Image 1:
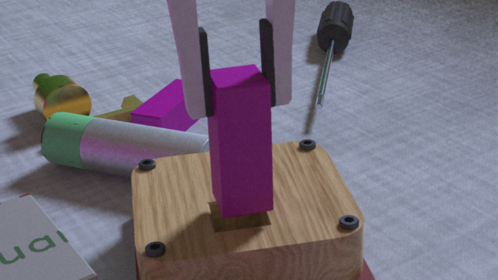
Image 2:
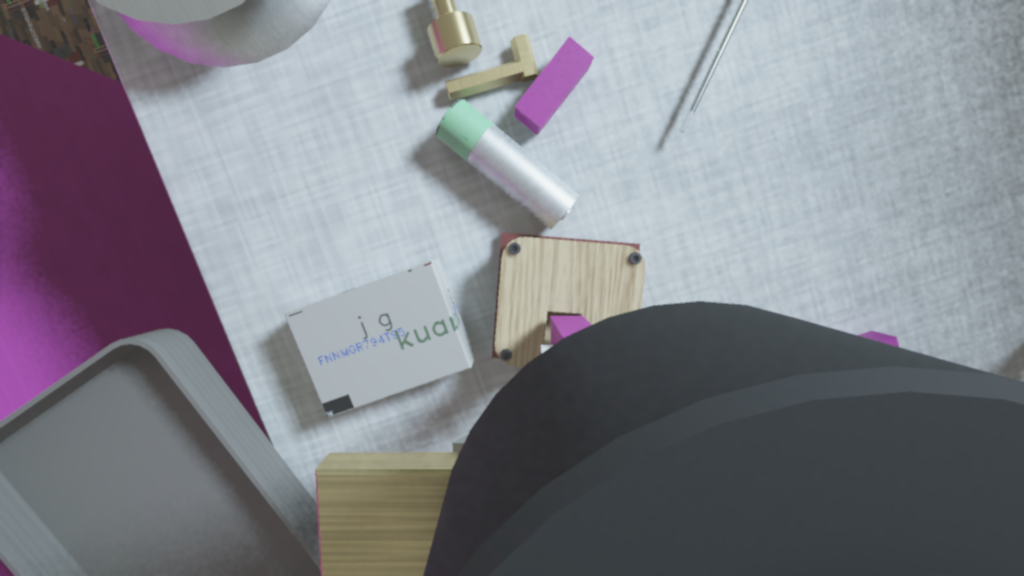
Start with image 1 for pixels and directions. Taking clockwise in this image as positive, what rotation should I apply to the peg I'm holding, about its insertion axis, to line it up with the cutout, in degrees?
+5°

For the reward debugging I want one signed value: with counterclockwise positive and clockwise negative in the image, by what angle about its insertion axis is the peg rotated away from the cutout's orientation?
5°

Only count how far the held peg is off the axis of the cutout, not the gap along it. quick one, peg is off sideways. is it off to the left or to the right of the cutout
to the right
